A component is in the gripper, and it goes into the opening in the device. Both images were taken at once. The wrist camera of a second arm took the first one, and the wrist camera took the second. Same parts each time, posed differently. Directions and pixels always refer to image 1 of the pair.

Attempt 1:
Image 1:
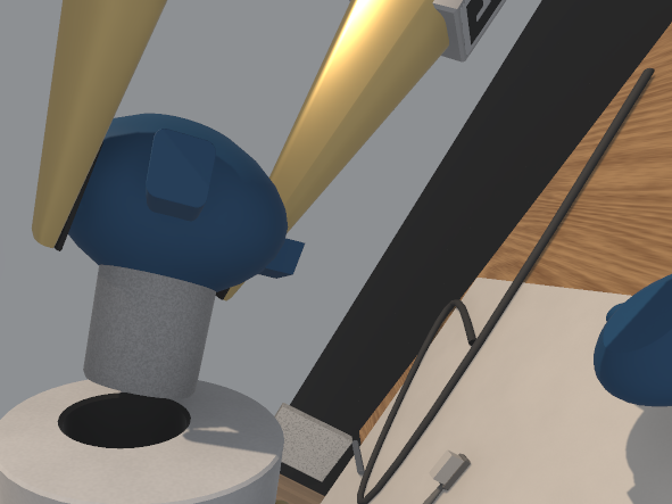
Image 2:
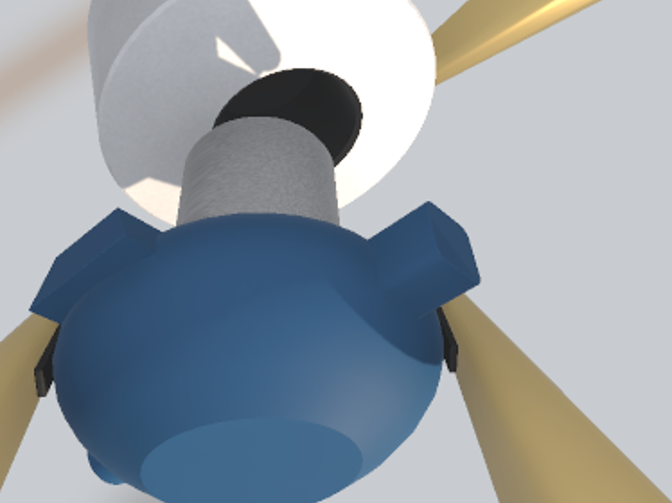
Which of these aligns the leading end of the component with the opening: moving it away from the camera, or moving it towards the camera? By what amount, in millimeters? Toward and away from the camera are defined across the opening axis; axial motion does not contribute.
7 mm towards
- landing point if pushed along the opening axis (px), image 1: (140, 404)

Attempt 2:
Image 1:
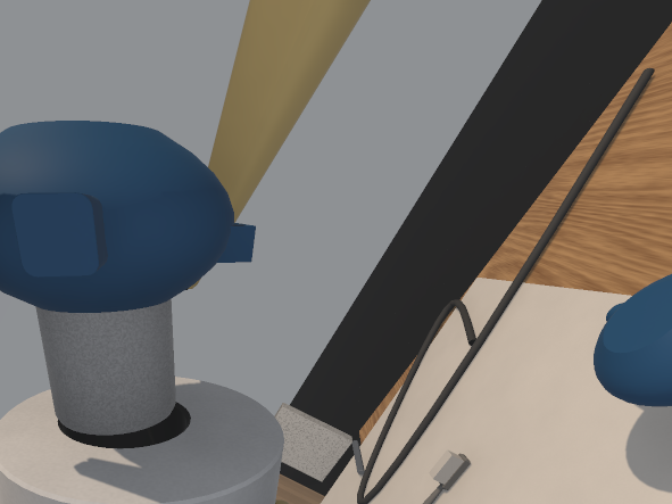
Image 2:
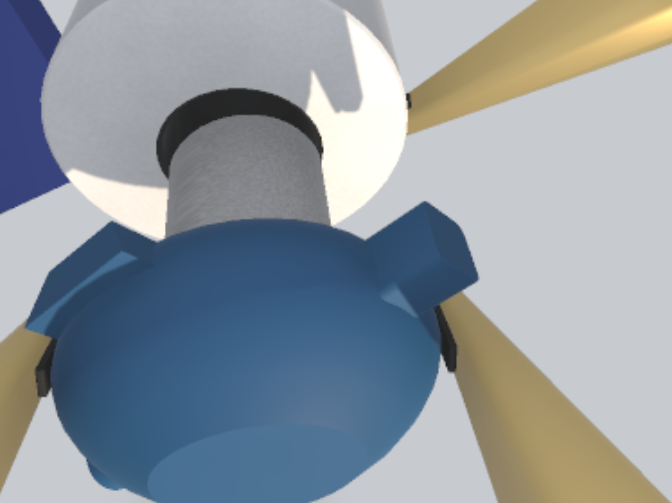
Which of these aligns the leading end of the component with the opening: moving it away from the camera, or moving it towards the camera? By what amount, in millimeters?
1 mm towards
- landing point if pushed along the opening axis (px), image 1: (117, 415)

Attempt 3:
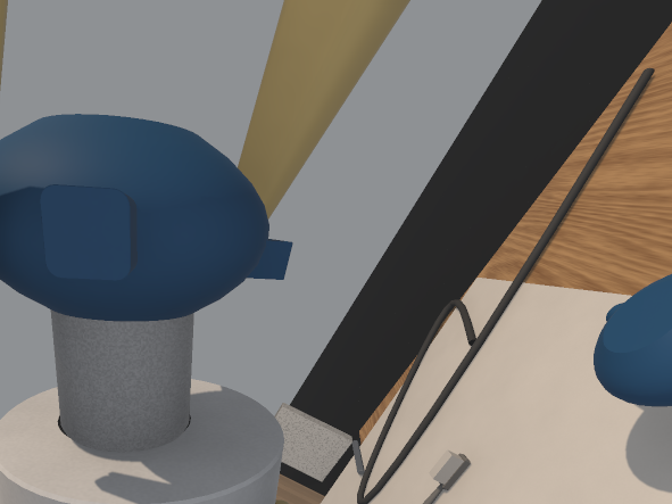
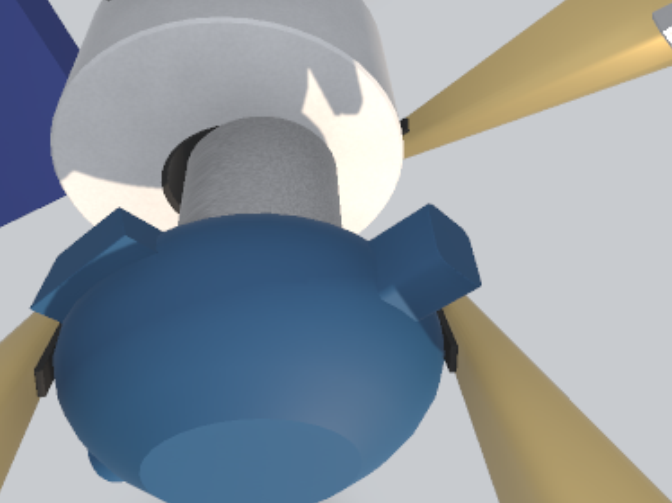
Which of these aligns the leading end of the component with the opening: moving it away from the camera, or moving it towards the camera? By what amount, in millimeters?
6 mm away
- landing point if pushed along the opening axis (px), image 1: (126, 428)

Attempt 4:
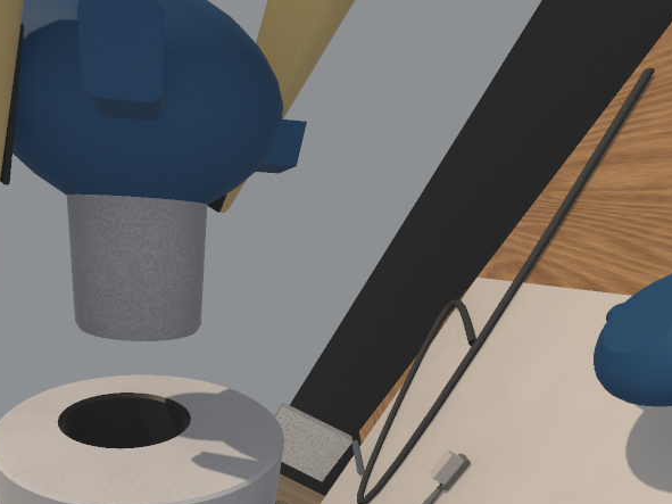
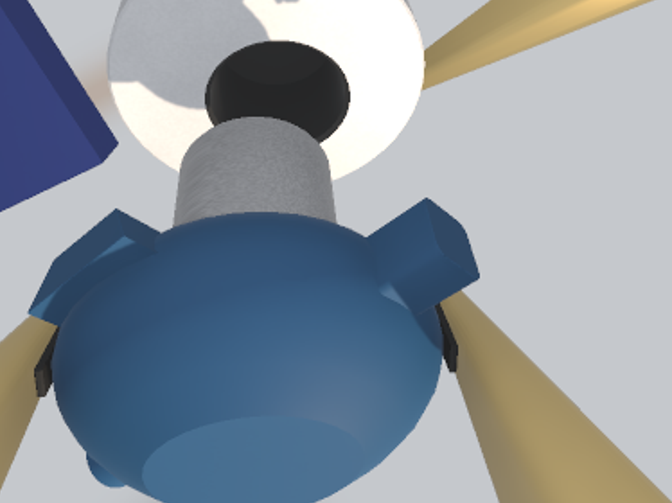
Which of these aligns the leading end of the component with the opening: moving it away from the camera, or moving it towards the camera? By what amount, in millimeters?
3 mm towards
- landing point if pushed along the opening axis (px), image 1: (140, 410)

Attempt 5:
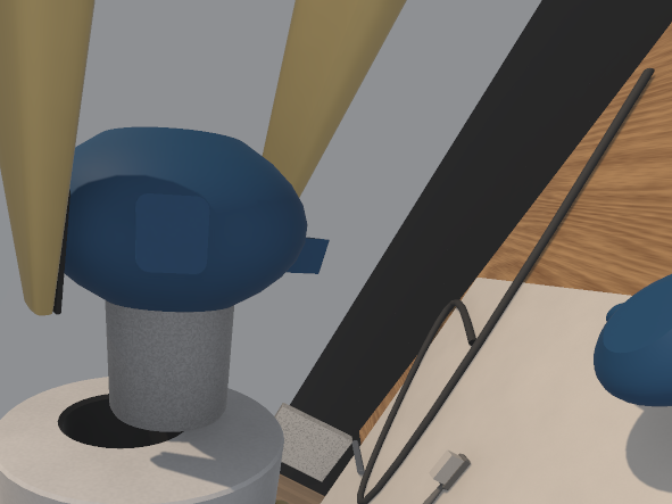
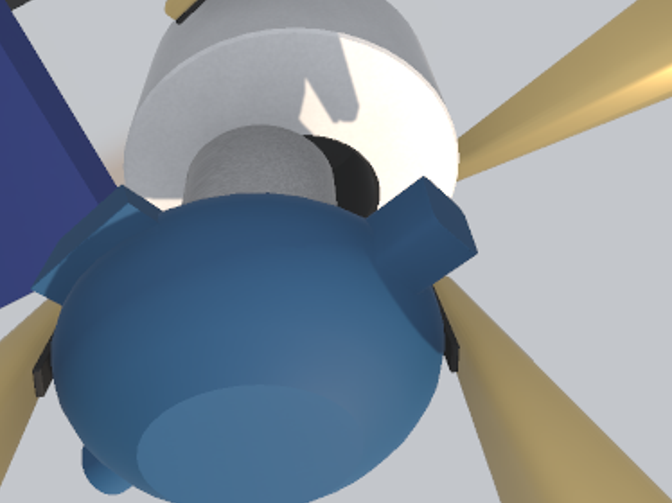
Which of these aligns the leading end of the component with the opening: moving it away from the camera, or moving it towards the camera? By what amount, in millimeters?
1 mm towards
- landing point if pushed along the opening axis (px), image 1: (168, 414)
